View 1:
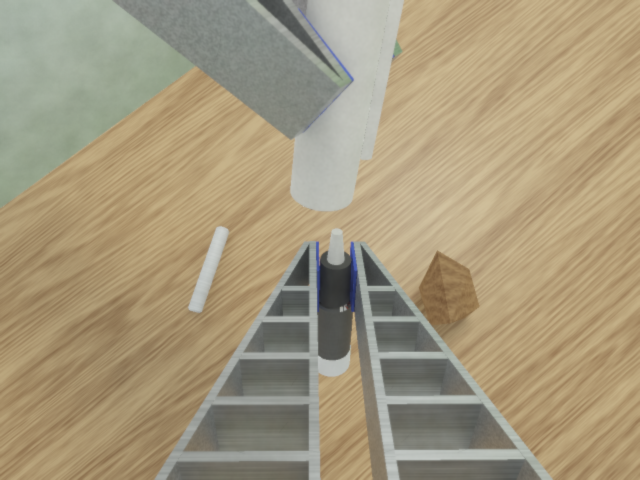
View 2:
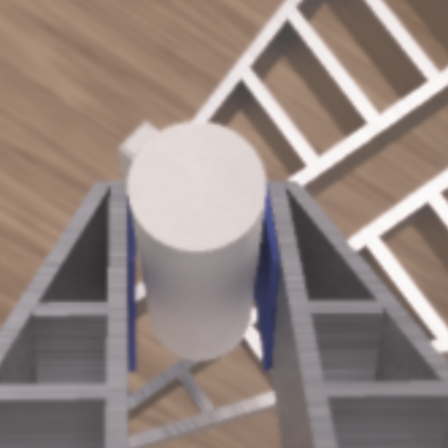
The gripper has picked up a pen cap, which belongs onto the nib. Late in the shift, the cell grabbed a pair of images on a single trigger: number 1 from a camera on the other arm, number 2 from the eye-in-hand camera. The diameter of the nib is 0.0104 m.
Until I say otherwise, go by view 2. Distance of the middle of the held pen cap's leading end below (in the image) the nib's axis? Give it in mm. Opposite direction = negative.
-6.3
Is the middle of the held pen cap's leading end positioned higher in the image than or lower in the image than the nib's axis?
Higher
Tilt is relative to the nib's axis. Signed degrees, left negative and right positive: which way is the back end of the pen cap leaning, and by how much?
-3°
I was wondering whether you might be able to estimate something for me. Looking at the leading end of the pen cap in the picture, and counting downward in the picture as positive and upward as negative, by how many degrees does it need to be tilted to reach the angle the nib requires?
-5°
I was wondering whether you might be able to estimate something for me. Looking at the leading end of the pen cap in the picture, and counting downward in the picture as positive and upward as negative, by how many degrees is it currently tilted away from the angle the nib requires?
+5°
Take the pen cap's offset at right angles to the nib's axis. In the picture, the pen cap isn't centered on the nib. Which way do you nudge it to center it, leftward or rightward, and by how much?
Leftward, 18.3 mm
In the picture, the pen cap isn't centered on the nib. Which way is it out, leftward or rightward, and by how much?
Rightward, 18.3 mm
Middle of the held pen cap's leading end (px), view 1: (321, 194)
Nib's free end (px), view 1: (337, 231)
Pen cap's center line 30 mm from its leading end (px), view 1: (340, 57)
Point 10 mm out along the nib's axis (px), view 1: (338, 202)
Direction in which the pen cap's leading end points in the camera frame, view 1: [-0.11, 0.78, 0.61]
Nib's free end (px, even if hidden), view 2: (72, 380)
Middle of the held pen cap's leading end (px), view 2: (199, 310)
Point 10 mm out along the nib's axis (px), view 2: (69, 371)
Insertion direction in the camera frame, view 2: [-0.02, 0.28, 0.96]
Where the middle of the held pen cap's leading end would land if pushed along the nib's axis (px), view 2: (191, 340)
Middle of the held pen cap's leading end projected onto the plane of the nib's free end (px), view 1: (319, 275)
